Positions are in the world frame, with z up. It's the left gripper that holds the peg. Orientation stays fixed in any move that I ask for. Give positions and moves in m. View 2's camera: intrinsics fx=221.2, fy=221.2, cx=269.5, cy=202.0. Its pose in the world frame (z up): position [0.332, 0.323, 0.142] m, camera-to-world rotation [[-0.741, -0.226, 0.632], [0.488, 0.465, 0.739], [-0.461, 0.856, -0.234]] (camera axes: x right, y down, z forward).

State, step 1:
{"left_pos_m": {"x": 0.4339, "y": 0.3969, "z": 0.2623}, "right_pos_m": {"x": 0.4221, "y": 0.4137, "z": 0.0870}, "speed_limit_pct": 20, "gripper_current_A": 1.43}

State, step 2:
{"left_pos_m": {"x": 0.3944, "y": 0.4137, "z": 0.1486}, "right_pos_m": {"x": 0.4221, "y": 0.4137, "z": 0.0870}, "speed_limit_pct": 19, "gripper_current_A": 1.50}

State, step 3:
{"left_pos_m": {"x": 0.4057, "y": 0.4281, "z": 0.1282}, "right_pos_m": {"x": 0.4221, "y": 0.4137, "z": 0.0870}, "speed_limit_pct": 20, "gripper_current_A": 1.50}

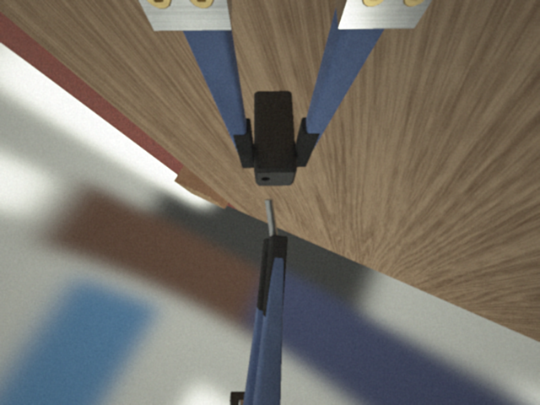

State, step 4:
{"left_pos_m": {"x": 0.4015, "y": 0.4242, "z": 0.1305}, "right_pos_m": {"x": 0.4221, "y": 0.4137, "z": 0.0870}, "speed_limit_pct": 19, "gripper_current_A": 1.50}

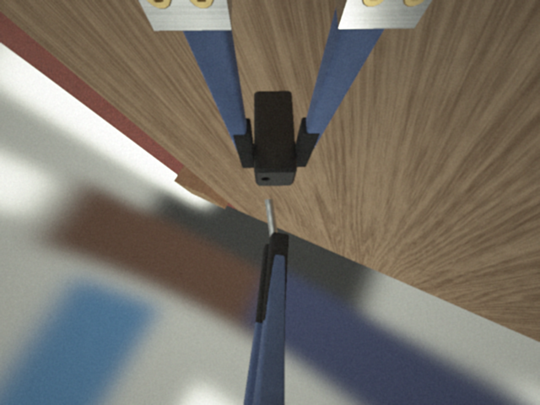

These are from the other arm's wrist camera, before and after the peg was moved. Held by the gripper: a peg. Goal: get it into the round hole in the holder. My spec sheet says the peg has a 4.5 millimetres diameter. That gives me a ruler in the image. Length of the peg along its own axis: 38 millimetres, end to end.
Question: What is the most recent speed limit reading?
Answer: 19%
